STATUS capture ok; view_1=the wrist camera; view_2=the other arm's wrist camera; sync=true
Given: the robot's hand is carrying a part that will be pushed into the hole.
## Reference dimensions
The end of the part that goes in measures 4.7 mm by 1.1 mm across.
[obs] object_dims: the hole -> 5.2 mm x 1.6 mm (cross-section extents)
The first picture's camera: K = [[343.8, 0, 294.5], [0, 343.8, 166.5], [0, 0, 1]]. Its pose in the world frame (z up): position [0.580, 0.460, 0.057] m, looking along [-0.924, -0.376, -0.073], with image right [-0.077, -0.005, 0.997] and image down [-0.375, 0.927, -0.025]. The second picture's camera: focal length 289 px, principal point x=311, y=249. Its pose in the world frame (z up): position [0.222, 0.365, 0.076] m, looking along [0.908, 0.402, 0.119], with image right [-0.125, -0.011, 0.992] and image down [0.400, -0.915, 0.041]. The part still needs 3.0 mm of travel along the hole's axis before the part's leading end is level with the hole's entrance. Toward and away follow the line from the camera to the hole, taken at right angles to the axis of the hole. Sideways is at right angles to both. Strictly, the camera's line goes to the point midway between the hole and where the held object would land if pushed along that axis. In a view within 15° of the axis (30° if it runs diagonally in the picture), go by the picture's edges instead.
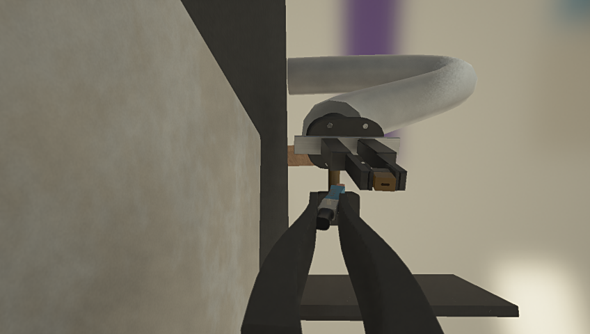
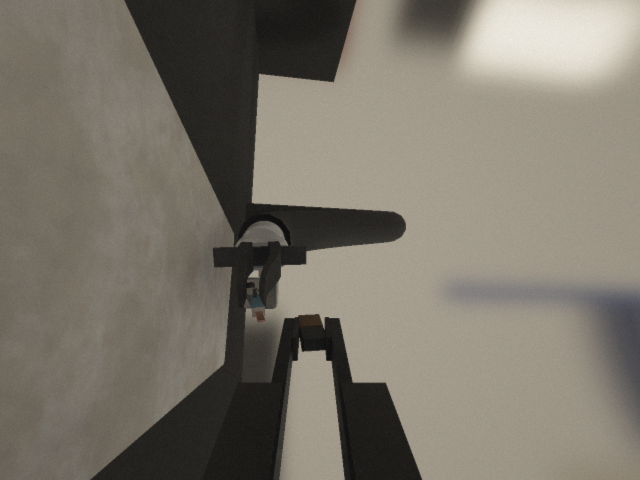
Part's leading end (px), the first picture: x=341, y=184
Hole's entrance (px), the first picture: x=385, y=184

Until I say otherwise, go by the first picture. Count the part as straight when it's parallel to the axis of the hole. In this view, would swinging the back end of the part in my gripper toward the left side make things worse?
Yes

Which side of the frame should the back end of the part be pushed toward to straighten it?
Right

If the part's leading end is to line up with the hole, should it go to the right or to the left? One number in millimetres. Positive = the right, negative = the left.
24

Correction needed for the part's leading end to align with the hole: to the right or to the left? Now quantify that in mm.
Right, 24 mm
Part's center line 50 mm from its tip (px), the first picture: x=325, y=215

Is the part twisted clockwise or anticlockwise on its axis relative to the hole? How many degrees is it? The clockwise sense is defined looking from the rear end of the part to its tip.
Can't tell exactly from this view: probably between 13° clockwise and 17° anticlockwise. I'd look again from closer, or from another side.
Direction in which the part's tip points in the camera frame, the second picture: [0.31, 0.21, -0.93]
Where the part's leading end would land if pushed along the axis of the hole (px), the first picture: x=340, y=183
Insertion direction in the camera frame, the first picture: [0.07, -0.24, 0.97]
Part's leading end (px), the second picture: x=261, y=321
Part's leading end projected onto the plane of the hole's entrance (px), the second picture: x=261, y=323
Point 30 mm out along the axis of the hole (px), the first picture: x=396, y=201
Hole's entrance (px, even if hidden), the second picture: x=308, y=321
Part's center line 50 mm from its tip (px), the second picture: x=251, y=290
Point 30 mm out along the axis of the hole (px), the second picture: x=304, y=300

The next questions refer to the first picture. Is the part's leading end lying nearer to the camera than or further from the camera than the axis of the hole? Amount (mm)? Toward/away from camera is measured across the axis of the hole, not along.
Nearer, 11 mm

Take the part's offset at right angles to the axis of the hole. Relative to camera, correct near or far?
Far

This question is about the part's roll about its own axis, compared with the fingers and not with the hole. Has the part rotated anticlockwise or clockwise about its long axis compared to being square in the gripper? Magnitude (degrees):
Hard to tell from this view: somewhere between 11° clockwise and 19° anticlockwise. A closer look or another angle would help.

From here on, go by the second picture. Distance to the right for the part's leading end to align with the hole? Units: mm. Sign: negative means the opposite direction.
26

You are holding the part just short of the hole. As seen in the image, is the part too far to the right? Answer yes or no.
No
